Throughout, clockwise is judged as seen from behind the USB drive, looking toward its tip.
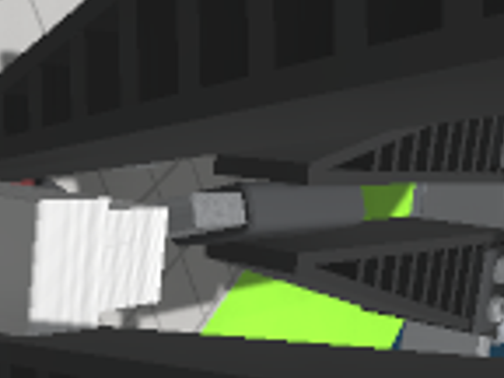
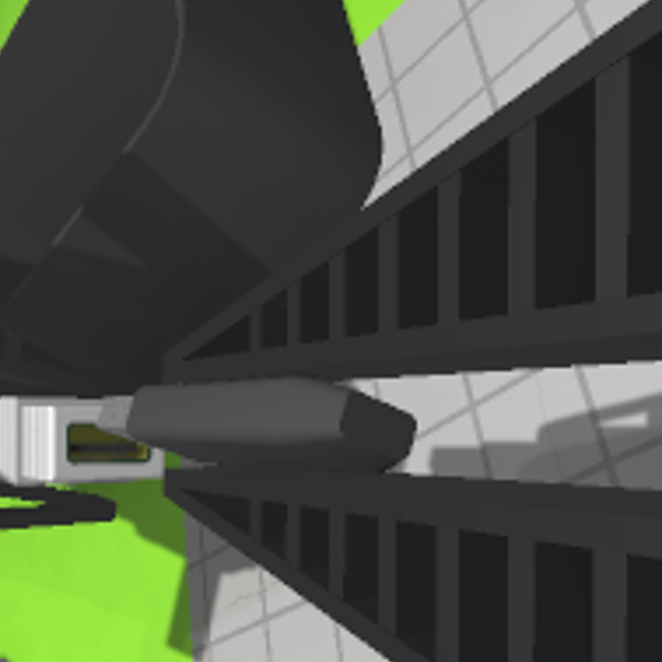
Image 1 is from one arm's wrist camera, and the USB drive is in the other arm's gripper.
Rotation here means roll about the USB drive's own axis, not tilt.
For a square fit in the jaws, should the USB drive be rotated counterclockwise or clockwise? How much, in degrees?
Counterclockwise, 18.1°
